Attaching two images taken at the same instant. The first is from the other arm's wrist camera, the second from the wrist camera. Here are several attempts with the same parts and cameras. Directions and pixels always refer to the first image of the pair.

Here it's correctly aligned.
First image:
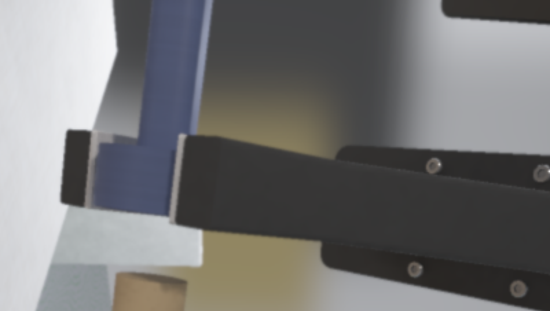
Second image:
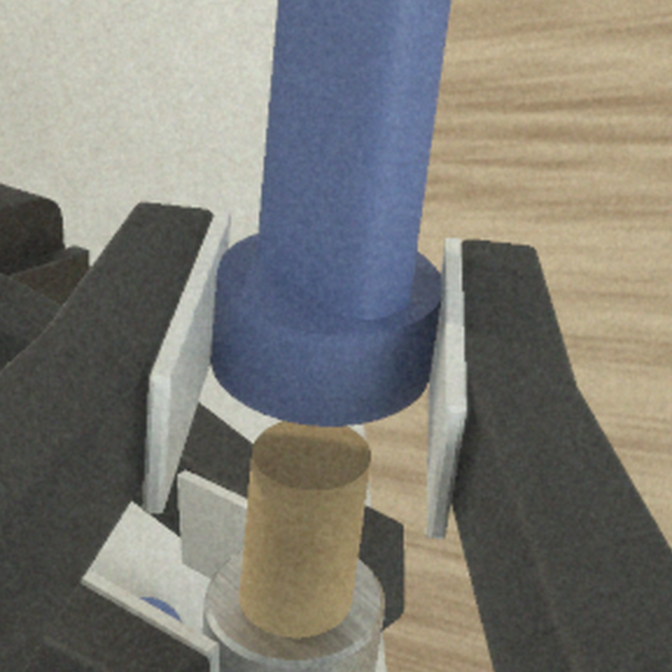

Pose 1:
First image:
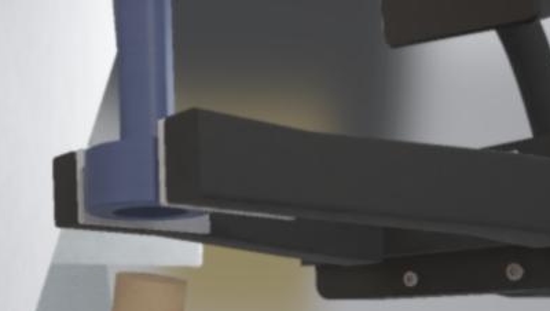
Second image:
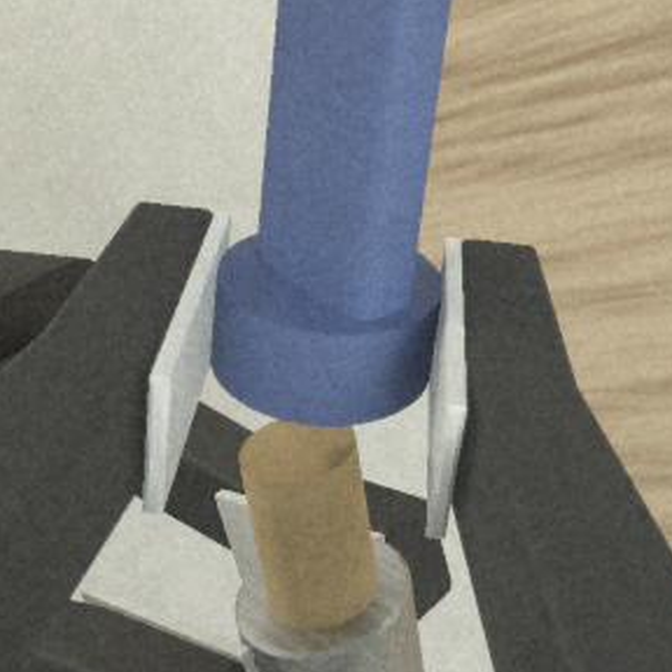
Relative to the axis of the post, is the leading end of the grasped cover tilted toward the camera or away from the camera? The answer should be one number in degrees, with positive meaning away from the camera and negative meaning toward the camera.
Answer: -10.5
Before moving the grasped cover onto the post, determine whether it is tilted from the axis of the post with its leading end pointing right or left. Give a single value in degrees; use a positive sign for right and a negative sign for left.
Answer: 8.3
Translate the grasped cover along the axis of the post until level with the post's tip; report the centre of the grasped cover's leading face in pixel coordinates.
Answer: [144, 273]

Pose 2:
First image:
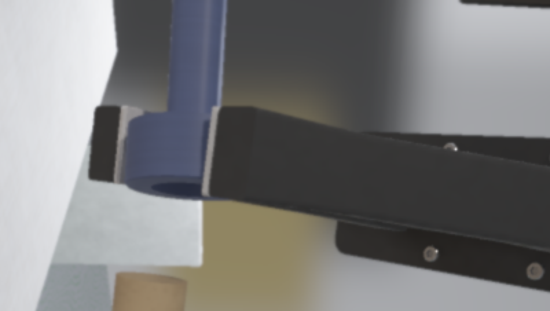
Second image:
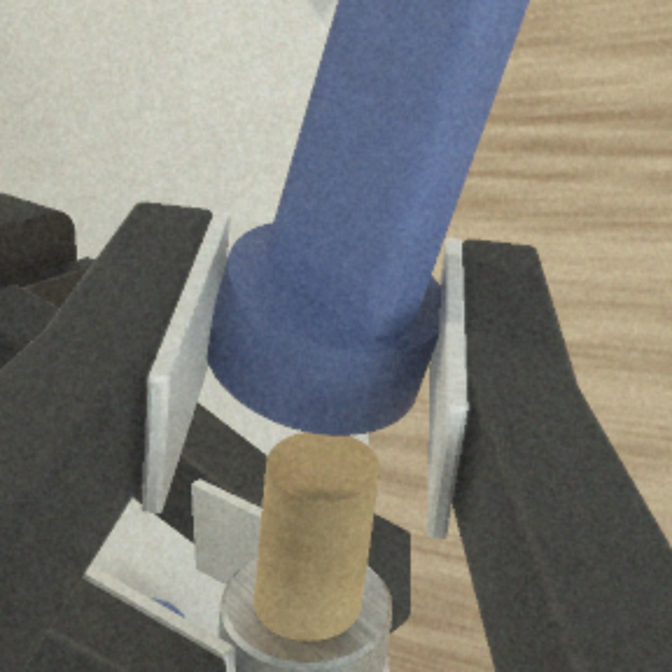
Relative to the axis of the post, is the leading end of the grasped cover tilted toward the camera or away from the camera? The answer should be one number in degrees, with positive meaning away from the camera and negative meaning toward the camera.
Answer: -9.8
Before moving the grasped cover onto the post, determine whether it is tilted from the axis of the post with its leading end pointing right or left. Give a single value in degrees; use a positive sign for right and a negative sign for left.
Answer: 3.5
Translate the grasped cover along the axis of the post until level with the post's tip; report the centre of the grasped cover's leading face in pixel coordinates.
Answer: [179, 280]

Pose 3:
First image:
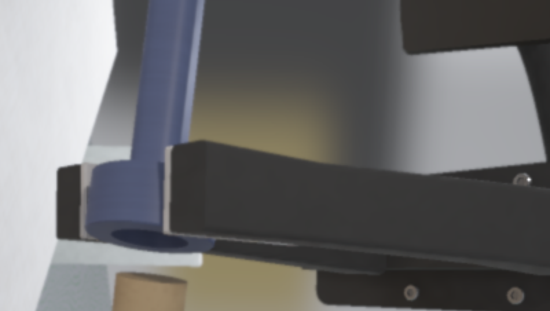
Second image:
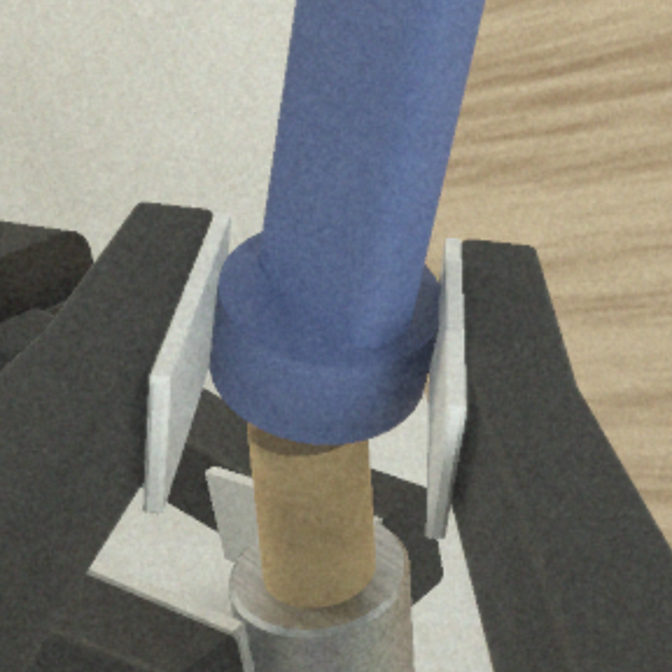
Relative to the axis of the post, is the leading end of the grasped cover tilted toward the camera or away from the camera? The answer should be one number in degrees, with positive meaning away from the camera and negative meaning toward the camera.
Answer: -16.2
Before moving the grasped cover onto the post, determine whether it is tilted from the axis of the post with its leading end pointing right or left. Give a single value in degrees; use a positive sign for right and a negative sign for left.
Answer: -0.2
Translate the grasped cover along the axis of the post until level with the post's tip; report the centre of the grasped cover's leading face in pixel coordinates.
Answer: [145, 276]

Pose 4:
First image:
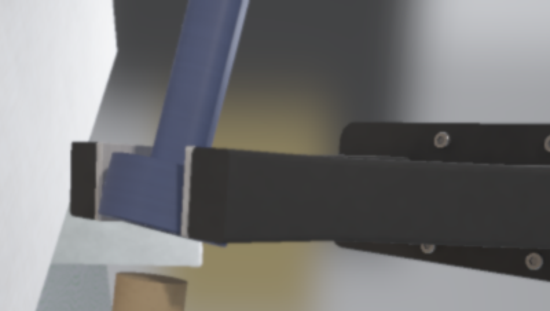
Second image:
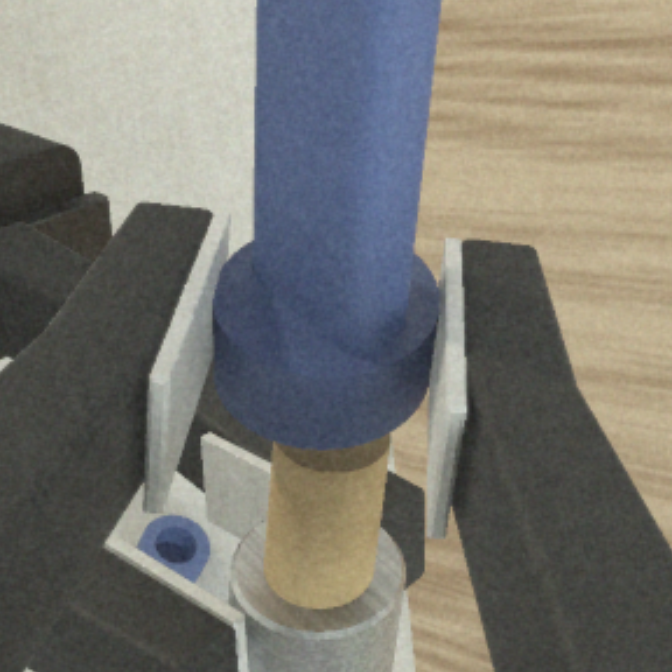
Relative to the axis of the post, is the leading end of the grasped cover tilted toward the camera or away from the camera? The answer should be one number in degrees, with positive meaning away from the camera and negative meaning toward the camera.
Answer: -4.5
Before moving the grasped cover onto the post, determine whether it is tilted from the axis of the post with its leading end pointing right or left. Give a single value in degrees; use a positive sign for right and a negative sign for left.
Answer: -7.4
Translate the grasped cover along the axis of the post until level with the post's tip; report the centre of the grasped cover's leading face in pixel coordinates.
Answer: [156, 279]
